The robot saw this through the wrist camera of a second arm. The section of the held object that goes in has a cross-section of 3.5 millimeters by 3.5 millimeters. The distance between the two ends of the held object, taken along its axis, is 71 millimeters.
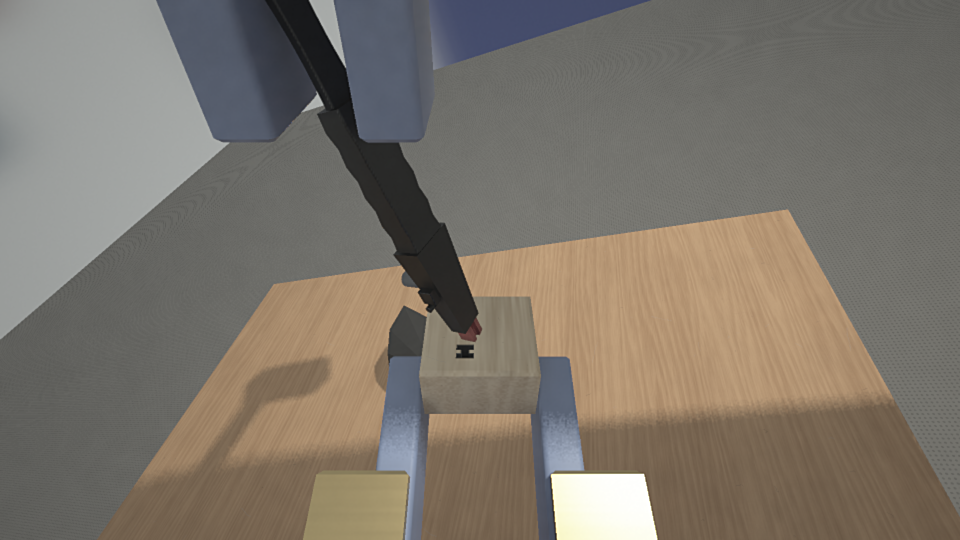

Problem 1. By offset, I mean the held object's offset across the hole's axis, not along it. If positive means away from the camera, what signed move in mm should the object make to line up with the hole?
+2.0 mm
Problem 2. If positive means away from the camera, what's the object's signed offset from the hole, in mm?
-2.0 mm
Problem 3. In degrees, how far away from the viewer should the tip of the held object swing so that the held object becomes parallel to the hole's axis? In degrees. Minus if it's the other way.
2
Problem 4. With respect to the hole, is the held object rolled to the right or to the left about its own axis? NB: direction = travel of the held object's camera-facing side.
left
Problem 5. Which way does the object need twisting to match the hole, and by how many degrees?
Counterclockwise, 29°
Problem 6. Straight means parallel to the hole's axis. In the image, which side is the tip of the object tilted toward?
Right
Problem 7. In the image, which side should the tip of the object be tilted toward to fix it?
Left
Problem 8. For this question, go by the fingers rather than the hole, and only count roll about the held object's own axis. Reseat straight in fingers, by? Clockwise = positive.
-29°
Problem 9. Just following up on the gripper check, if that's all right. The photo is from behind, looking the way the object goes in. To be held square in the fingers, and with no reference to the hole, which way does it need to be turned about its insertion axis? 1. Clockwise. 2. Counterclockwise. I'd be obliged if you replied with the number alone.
2
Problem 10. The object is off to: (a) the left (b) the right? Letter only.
b
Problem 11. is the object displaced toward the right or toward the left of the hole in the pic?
toward the right
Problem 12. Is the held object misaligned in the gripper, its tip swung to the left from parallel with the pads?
no
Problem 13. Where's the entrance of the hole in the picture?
(465, 351)
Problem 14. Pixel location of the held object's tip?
(473, 336)
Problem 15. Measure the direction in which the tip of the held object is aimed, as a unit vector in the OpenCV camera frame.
[0.35, 0.74, 0.58]
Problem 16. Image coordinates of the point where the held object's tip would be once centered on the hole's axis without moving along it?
(464, 329)
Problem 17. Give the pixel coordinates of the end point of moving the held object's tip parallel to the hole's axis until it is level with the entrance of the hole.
(473, 358)
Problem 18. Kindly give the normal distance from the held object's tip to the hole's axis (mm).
2.7 mm
